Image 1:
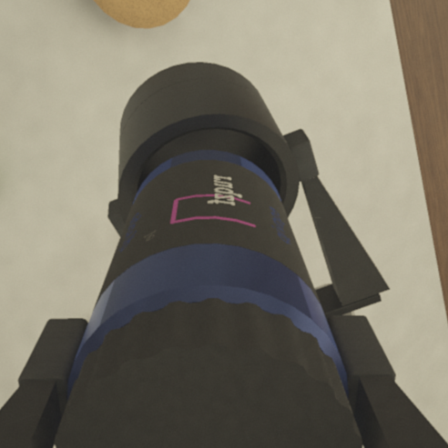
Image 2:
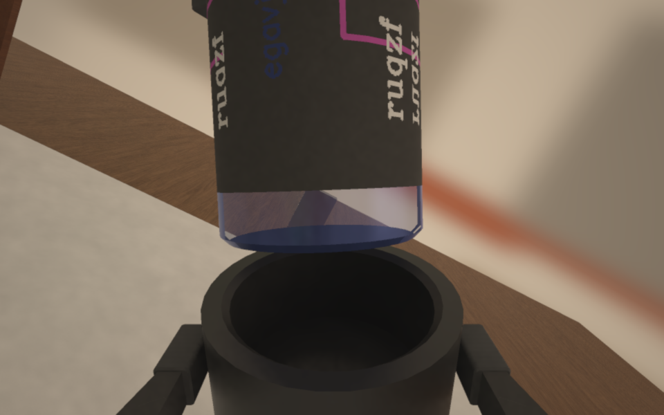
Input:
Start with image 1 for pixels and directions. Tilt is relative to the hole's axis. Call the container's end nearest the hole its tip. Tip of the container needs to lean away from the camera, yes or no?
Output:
No

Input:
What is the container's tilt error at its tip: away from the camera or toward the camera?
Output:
The tip is off by 16° away from the camera.

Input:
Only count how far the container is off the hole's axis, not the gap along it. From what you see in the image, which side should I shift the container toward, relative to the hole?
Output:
The right

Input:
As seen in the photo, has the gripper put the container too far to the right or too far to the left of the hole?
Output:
It has put it too far to the left.

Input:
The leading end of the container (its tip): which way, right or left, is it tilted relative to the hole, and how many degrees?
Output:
Right, 5°

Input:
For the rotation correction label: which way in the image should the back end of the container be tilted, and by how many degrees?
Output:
Right, 5°

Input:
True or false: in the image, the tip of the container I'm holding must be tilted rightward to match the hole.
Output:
False

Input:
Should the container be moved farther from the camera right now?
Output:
Yes

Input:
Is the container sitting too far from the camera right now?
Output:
No

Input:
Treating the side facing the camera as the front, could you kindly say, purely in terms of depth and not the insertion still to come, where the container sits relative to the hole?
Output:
In front of it
